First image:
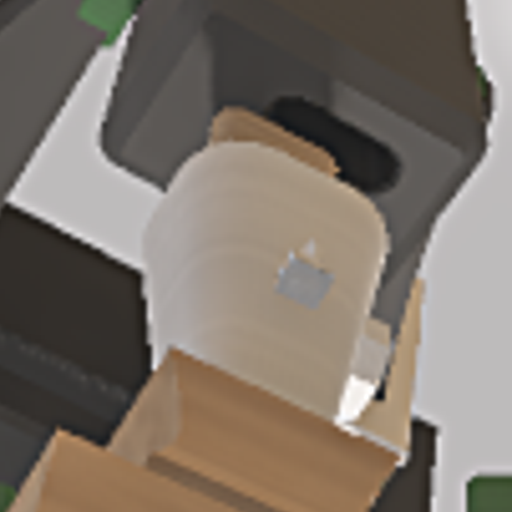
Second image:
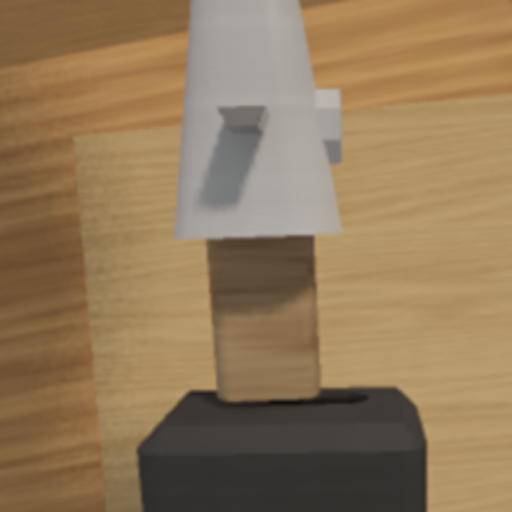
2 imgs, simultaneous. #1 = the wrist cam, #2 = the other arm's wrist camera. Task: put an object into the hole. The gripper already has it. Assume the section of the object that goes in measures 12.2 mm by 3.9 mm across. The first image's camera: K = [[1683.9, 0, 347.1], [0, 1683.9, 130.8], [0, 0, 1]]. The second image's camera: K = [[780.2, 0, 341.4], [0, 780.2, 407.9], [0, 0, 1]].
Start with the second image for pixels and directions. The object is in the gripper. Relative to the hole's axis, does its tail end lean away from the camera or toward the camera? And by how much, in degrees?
Away, 1°
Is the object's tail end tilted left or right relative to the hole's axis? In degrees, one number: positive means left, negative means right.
1
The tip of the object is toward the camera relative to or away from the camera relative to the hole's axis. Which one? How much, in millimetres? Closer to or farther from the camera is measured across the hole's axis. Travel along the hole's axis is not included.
Toward, 1.9 mm
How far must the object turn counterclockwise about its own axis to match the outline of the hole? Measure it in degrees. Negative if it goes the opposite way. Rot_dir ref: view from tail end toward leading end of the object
-3
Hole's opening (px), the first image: (332, 146)
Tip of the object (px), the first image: (274, 146)
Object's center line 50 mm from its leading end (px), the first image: (240, 492)
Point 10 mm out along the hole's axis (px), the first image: (330, 200)
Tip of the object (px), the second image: (269, 396)
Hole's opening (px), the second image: (310, 398)
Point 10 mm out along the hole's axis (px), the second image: (307, 316)
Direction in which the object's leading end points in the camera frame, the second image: [0.04, 0.97, 0.23]
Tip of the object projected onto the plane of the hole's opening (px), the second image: (269, 404)
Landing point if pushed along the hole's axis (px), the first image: (274, 141)
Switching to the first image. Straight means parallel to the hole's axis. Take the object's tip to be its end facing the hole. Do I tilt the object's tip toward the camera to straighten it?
Yes.
